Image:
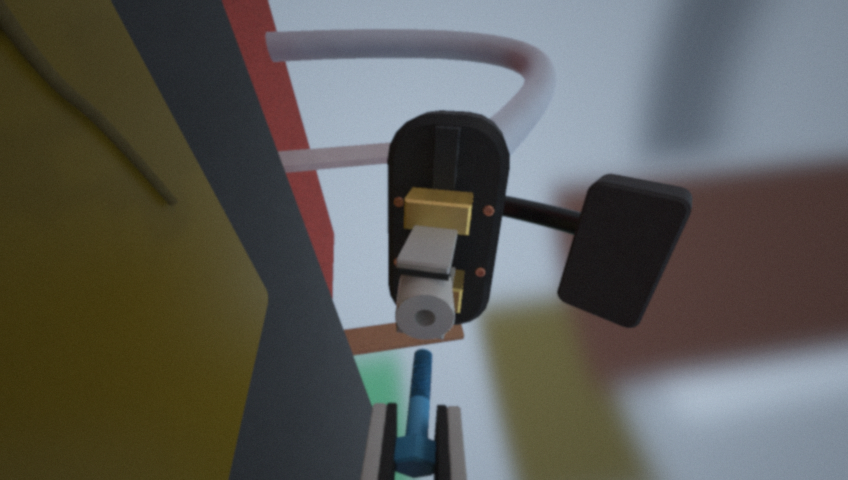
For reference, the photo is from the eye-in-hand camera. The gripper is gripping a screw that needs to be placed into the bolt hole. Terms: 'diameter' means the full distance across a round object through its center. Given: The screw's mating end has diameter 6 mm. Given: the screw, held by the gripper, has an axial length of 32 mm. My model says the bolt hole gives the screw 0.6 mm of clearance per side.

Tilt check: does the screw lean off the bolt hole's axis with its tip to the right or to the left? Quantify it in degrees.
right, 3°
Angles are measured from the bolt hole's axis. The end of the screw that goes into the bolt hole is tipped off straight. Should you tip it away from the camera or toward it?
away
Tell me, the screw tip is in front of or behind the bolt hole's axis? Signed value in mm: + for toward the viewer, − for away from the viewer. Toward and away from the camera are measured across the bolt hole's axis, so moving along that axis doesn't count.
-4.6
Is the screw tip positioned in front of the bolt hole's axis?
no
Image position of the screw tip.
[423, 354]
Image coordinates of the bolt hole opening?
[424, 318]
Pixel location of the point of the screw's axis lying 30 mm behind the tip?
[414, 460]
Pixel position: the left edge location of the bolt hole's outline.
[414, 317]
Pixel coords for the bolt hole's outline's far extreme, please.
[424, 326]
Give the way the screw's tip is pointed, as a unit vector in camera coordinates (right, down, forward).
[0.07, -0.55, 0.83]
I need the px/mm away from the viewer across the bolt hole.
2.3
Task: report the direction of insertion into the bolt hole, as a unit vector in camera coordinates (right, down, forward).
[0.02, -0.47, 0.88]
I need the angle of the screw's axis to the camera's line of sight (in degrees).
53°
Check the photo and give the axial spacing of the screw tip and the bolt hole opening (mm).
11.4 mm
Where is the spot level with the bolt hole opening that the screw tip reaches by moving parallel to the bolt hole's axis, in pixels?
[423, 328]
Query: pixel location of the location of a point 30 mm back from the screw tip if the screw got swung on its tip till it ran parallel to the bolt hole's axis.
[421, 454]
